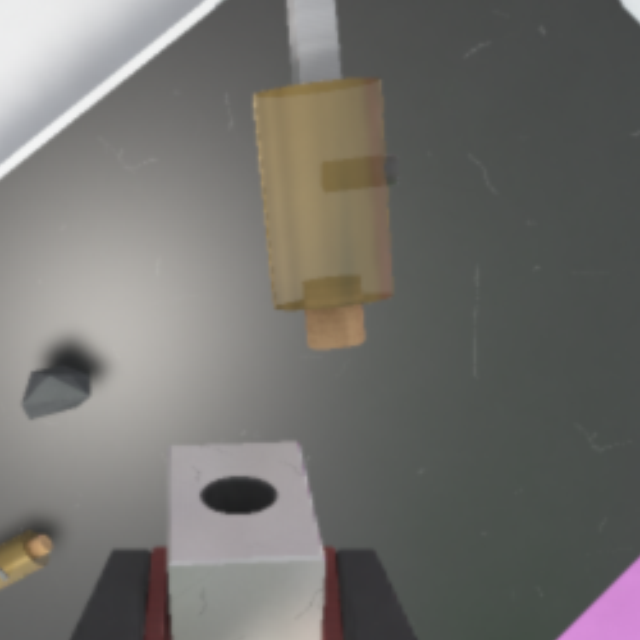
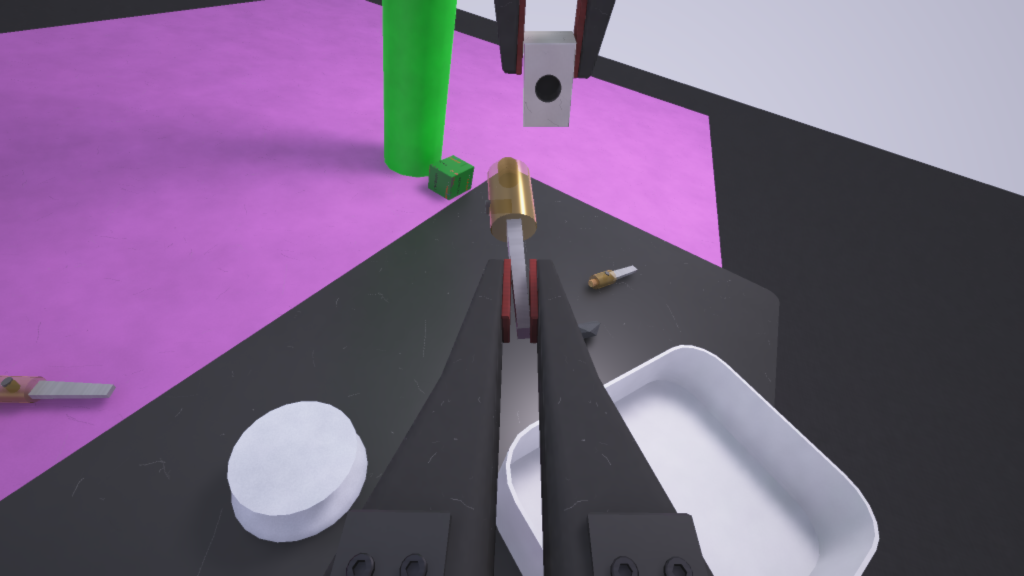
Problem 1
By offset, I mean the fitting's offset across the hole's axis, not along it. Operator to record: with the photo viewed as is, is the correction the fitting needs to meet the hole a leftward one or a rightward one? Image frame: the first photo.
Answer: Leftward
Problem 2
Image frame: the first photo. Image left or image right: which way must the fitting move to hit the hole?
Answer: Image left
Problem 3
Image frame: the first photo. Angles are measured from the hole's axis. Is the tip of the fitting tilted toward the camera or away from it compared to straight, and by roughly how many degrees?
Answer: Toward the camera, 14.2°
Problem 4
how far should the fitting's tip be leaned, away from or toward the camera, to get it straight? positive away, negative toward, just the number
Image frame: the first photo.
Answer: +14.2°
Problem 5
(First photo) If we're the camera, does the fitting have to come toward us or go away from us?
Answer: toward us
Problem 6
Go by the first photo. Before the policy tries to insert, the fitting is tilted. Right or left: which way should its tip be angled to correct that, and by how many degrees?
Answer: Left, 6.5 degrees
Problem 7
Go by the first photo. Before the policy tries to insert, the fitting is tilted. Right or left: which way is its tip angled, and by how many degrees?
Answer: Right, 6.5 degrees
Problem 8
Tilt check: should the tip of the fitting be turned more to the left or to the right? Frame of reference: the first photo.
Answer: left
